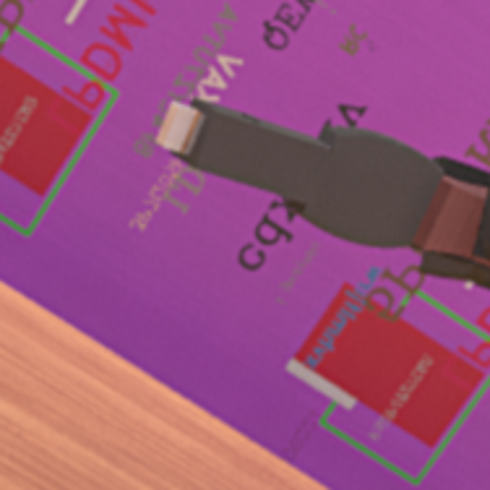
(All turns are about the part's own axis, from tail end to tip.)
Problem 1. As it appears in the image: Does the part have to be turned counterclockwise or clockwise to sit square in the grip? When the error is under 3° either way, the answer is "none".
Counterclockwise

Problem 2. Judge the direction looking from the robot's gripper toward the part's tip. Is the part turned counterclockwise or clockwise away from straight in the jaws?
Counterclockwise

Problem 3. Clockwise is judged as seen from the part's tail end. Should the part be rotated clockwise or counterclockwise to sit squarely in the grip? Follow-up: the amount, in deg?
Clockwise, 17.0°

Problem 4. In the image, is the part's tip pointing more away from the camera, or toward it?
Toward
